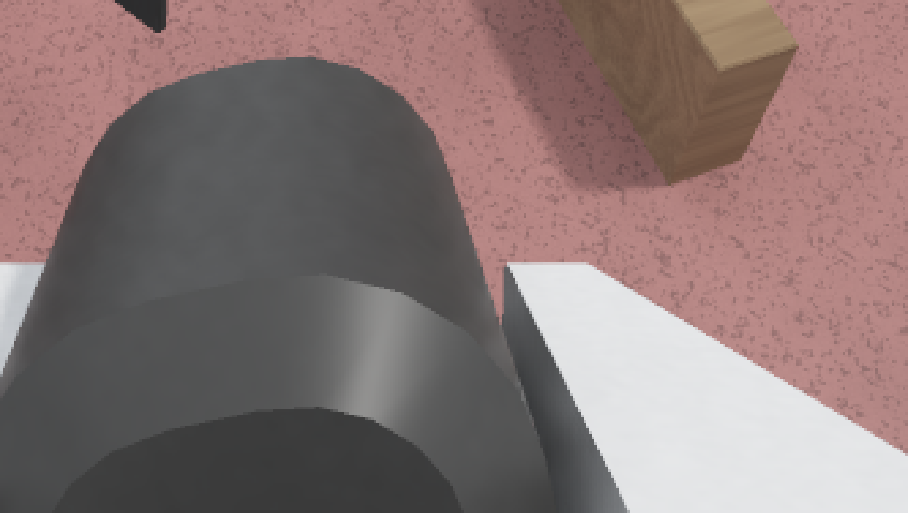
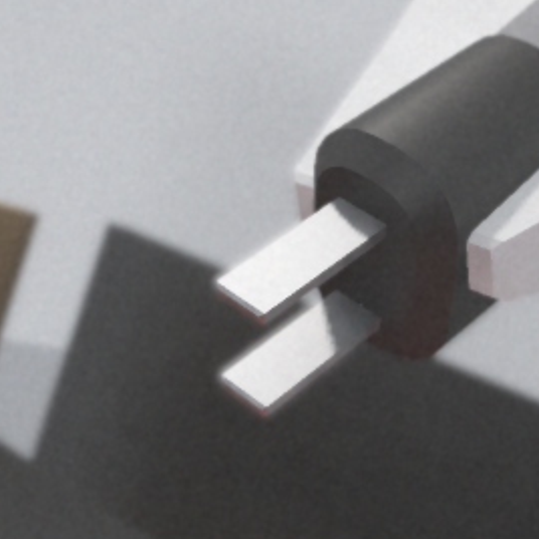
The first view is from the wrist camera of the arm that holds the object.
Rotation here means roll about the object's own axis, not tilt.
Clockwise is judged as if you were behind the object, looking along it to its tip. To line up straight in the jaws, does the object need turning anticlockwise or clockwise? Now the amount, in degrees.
clockwise, 12.8 deg
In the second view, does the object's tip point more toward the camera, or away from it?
toward
